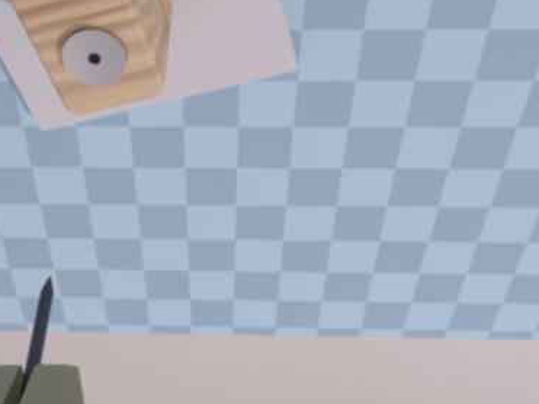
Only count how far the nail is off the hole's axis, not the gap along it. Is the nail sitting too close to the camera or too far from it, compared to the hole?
Too close

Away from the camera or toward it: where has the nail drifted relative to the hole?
Toward it

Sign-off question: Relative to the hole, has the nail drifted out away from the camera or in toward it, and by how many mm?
In toward the camera, 2 mm

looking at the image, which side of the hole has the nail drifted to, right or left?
right
